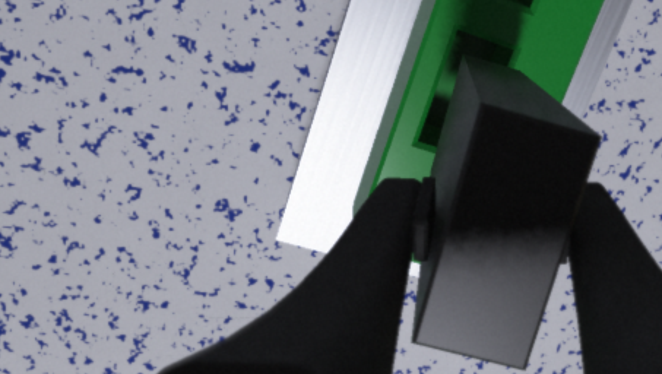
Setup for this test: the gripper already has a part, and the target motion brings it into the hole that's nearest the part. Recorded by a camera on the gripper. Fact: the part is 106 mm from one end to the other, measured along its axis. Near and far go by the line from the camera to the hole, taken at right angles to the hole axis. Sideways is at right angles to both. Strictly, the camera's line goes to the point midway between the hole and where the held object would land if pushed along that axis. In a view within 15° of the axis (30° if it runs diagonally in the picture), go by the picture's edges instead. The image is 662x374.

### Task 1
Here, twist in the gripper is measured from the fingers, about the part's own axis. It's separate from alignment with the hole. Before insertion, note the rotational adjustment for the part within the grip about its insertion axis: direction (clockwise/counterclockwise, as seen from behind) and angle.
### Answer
Counterclockwise, 15°
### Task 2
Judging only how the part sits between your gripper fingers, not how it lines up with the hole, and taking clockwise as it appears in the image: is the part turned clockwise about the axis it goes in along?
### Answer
Yes
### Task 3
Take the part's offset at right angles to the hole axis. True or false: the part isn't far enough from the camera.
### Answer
False
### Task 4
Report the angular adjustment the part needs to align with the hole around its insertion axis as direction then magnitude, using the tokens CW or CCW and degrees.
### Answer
CW 4
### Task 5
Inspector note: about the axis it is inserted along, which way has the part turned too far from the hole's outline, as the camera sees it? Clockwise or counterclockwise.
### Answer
counterclockwise
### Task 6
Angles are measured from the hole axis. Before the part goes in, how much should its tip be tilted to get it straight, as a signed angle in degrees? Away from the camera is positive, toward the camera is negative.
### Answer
-9°
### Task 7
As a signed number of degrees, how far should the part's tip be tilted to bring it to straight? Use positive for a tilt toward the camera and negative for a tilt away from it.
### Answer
+9°
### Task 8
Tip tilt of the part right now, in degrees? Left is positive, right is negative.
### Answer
-2°
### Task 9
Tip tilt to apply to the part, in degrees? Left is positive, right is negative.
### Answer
+2°
